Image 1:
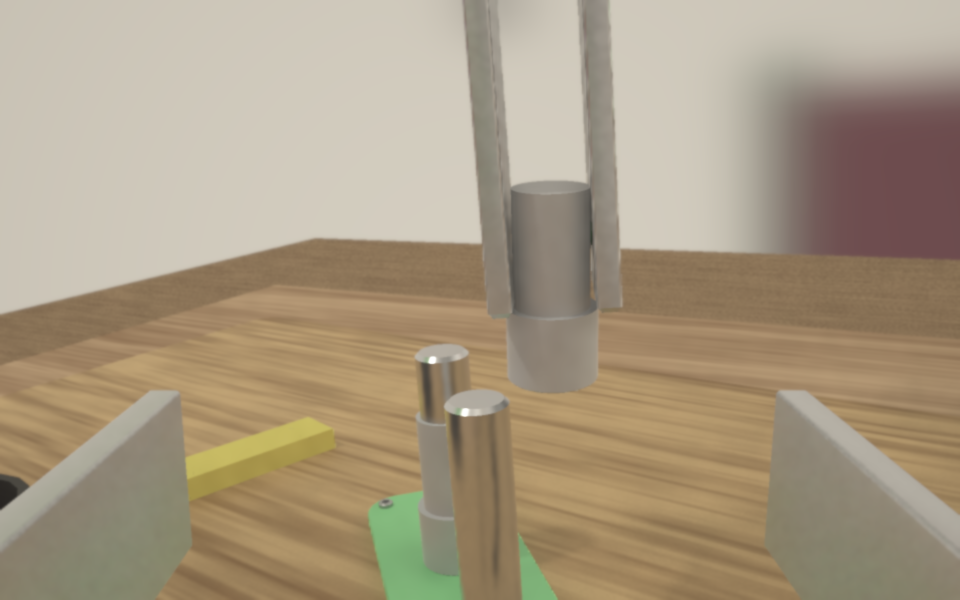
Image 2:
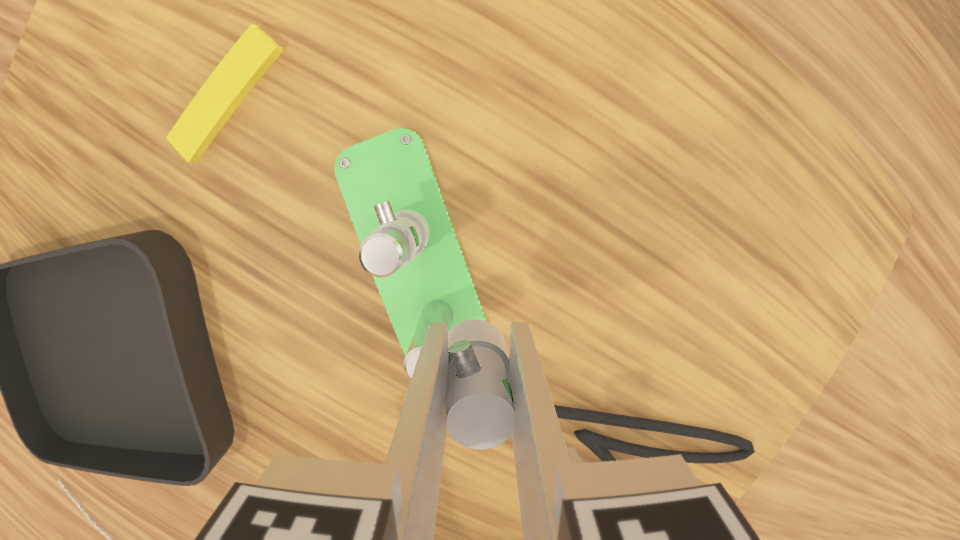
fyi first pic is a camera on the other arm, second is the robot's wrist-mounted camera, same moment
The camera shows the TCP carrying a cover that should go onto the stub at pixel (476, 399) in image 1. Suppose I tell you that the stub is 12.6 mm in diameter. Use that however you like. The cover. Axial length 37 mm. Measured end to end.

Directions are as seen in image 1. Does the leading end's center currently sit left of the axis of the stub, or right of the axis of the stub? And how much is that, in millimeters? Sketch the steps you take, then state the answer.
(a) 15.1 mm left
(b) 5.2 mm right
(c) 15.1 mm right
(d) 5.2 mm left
Leading end at (552, 375), stub at (476, 399)
Gap along the axis ≈ 1.8 mm
Pushed straight on, it lands at (553, 384)
Its miss has a component of 77.4 px right
Scale that way ≈ 5.14 px/mm
Offset = 77.4 / 5.14 = 15.1 mm
Answer: c
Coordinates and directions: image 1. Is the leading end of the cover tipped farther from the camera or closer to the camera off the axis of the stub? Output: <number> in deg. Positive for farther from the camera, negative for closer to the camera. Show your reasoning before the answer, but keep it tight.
Leading end at (552, 375)
30 mm back along its center line: (550, 226)
If it were straight, that would be at (544, 224)
The difference has a component of 1.8 px closer to the camera
At about 0.83 px/mm, that's 1.8 / 0.83 = 2.2 mm
Its tail end leans asin(2.2 / 30) = 4° that way, so its leading end points farther from the camera
Answer: 4
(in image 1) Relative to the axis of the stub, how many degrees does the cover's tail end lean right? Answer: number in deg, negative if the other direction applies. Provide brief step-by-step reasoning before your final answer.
Leading end at (552, 375)
30 mm back along its center line: (550, 226)
If it were straight, that would be at (544, 224)
The difference has a component of 5.8 px right
At about 5.35 px/mm, that's 5.8 / 5.35 = 1.1 mm
Its tail end leans asin(1.1 / 30) = 2° that way, so its leading end points left
Answer: 2
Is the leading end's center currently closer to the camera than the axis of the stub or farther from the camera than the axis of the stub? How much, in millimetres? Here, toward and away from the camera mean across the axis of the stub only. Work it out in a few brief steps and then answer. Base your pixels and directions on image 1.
Image 1: leading end at (552, 375), stub at (476, 399)
Image 2: leading end at (474, 348), stub at (424, 367)
Let g be the gap along the axis, d the offset away from image 1's camera, and s the offset to the right in image 1
s ≈ 15.0 mm
In image 1 it looks 3.4 mm out along the axis: 0.94 g + 0.34 d - 0.02 s = 3.4
In image 2 it looks -8.8 mm out along the axis: 0.41 g - 0.86 d - 0.3 s = -8.8
Solving: g = 1.8 mm, d = 5.9 mm
Answer: Farther, 5.9 mm
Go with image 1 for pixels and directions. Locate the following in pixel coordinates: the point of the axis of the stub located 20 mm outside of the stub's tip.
(468, 297)
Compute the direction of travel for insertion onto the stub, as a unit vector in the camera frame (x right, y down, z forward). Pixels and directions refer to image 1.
[0.07, 0.97, 0.23]
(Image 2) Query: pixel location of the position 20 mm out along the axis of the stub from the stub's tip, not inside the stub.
(416, 398)
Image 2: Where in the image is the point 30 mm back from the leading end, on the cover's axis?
(479, 404)
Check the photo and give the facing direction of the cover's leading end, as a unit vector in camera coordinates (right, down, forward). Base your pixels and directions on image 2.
[-0.05, -0.27, 0.96]
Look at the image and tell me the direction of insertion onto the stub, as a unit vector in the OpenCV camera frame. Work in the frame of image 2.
[-0.01, -0.20, 0.98]
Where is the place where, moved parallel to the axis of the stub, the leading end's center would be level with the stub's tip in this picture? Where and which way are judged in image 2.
(474, 345)
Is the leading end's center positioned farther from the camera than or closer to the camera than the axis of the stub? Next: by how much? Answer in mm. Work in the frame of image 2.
Closer, 8.9 mm
